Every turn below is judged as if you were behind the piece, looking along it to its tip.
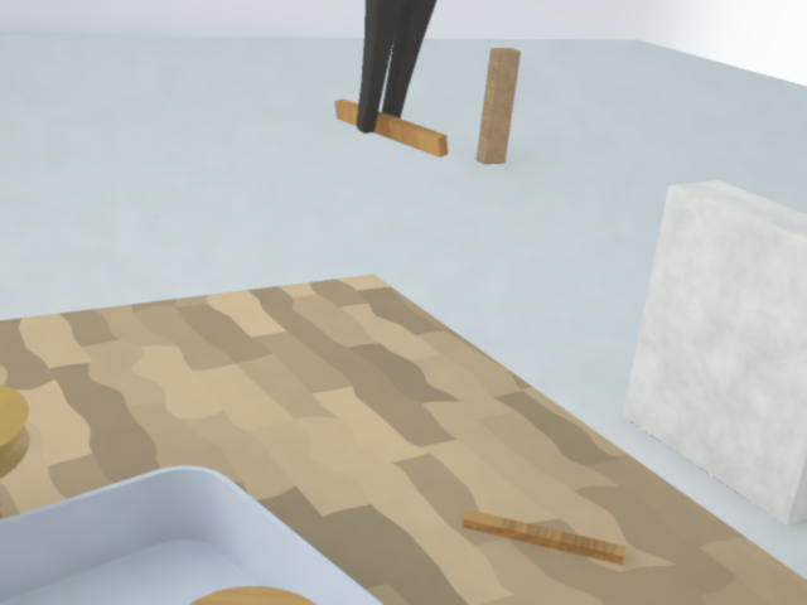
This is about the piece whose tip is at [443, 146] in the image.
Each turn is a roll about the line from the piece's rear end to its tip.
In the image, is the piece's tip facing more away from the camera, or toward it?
toward

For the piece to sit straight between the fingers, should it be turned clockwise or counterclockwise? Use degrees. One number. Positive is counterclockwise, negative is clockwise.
16.3
